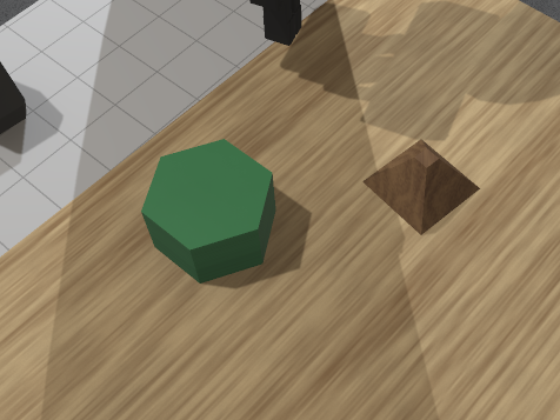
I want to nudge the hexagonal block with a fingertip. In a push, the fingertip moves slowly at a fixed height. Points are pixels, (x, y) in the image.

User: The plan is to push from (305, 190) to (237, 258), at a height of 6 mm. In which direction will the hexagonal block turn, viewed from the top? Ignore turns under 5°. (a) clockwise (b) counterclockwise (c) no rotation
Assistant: a
